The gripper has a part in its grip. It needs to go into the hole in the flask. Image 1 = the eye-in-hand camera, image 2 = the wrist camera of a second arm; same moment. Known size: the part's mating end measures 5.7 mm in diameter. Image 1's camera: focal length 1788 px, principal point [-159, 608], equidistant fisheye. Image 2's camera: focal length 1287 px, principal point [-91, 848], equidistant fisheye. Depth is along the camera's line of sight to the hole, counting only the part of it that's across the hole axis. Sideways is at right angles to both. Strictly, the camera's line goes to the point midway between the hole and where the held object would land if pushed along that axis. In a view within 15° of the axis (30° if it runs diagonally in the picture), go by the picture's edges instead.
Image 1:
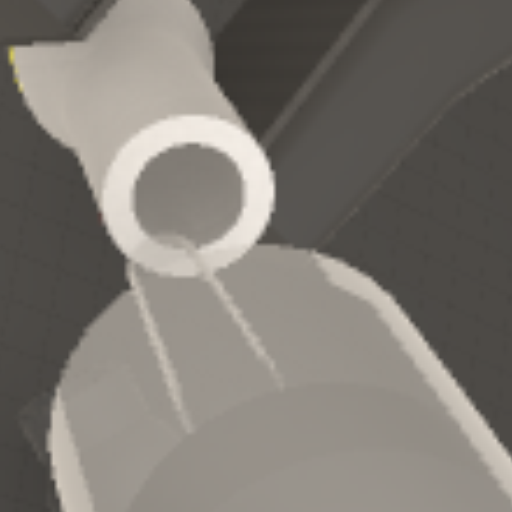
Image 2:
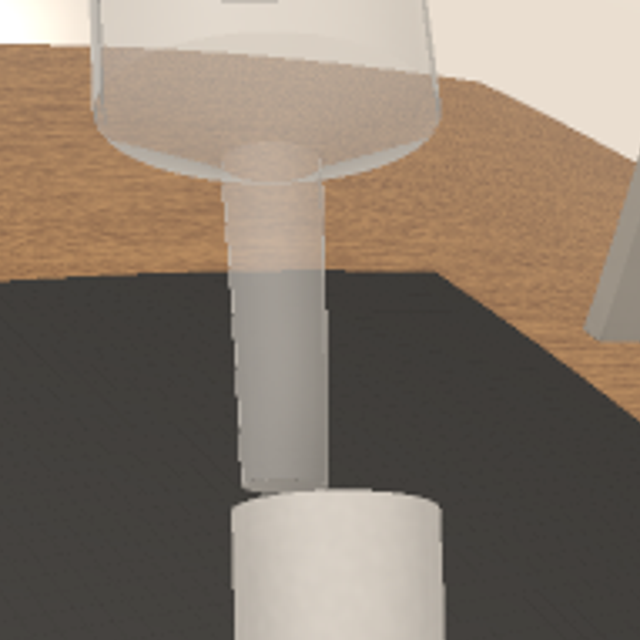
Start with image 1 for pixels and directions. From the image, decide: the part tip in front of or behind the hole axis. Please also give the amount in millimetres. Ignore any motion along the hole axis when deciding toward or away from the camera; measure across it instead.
Behind, 2.7 mm
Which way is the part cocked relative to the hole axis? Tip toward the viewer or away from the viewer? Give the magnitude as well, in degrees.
Away, 2 deg
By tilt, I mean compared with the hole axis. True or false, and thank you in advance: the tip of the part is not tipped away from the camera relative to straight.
False
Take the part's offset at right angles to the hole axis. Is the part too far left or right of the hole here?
left
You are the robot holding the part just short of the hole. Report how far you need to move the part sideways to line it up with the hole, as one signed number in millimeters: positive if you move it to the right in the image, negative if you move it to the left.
+3.2 mm
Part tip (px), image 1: [164, 267]
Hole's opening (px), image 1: [189, 197]
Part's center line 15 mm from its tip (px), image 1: [216, 371]
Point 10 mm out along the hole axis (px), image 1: [223, 261]
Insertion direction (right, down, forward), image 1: [-0.02, -0.57, 0.82]
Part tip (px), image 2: [283, 486]
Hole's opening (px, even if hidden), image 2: [335, 511]
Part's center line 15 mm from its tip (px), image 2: [274, 223]
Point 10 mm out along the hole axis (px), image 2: [324, 322]
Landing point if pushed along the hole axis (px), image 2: [285, 523]
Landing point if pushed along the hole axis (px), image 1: [158, 255]
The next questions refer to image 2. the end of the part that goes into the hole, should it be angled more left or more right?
right
